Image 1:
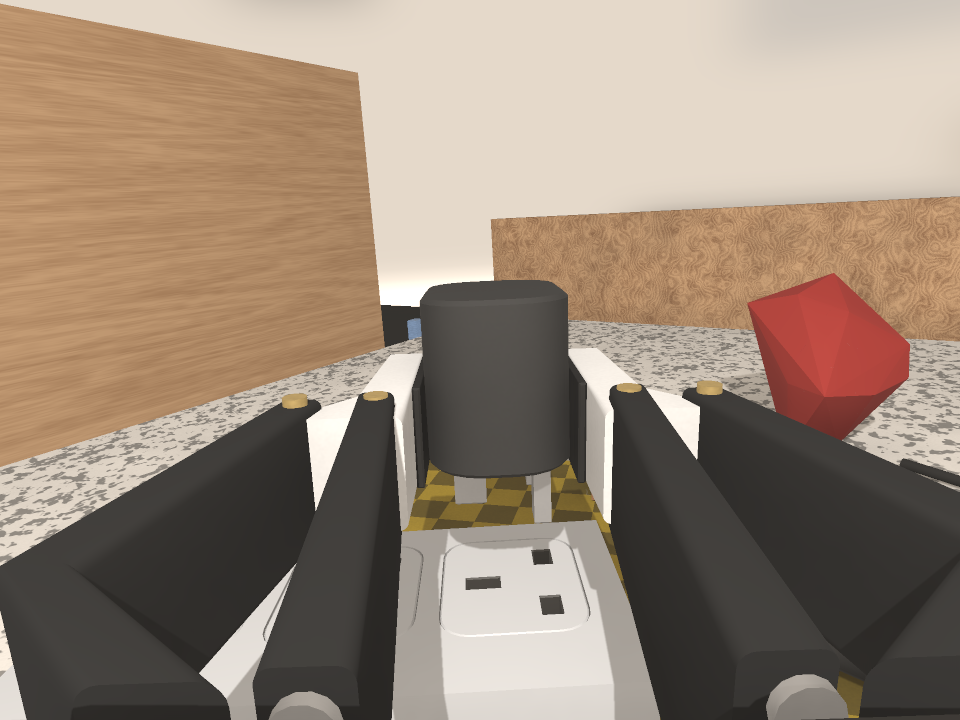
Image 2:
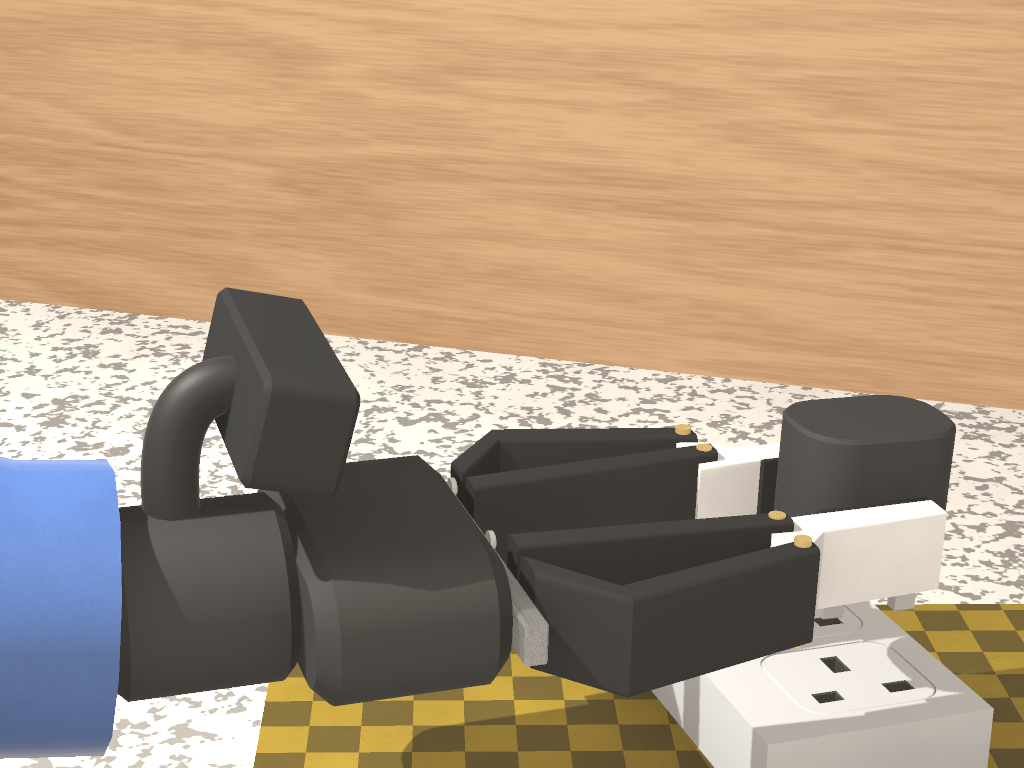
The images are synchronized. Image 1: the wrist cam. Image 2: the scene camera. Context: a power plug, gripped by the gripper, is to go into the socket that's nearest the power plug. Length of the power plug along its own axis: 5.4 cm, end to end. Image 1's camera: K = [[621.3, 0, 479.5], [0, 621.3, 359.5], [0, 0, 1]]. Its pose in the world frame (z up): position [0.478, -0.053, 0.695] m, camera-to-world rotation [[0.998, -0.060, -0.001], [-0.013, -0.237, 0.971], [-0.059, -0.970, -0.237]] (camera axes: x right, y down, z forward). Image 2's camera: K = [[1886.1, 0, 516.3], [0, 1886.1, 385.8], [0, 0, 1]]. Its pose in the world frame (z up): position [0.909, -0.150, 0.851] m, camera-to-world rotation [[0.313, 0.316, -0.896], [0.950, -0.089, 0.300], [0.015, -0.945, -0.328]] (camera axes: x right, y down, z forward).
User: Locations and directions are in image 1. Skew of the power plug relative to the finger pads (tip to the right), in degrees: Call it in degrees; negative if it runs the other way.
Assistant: 1
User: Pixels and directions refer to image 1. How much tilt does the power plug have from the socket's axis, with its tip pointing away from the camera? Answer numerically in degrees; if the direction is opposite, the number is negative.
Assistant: -1
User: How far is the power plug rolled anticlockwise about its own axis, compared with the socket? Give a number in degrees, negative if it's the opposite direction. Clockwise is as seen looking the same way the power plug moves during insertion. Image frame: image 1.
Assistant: 0
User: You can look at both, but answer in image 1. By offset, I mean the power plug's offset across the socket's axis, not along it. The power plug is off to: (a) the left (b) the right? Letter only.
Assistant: a
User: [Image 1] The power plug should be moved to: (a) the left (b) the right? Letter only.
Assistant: b
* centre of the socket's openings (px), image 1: [511, 581]
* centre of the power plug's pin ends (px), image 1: [500, 499]
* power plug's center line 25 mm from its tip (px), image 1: [496, 406]
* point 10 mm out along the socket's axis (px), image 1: [509, 547]
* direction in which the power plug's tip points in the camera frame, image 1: [0.04, 0.98, 0.21]
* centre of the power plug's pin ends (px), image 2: [849, 597]
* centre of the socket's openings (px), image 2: [847, 676]
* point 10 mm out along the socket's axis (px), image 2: [849, 644]
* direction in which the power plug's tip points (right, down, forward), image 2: [-0.04, 0.94, 0.33]
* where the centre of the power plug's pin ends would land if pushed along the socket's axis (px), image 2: [842, 673]
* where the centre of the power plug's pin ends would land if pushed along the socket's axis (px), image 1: [504, 582]
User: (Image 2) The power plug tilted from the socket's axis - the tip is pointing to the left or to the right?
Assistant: left
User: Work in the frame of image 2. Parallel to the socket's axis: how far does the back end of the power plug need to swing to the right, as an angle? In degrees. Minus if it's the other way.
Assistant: -2
